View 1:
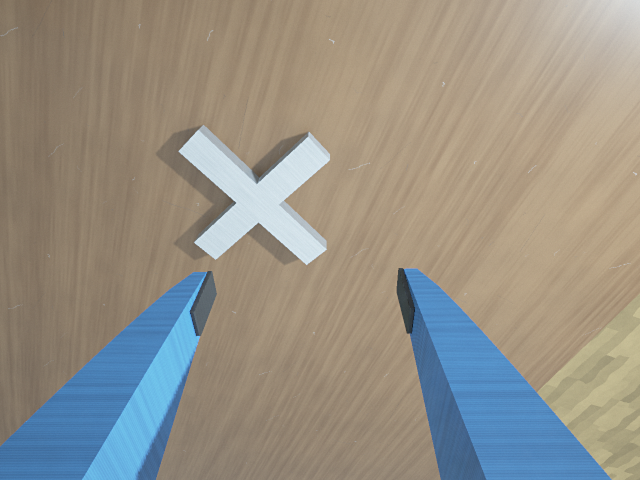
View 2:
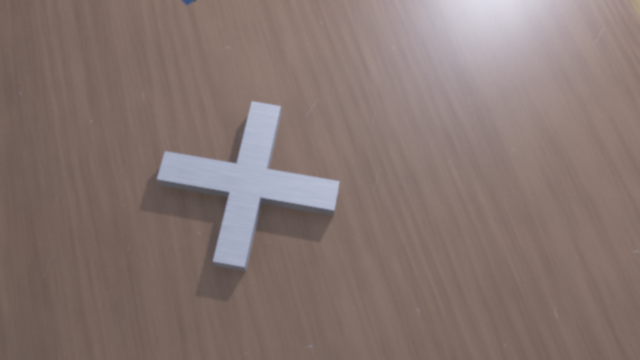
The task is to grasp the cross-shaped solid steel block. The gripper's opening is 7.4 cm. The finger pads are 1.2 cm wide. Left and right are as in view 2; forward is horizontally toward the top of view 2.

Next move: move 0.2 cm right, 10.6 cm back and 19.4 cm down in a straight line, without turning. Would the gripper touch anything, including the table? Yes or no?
Yes
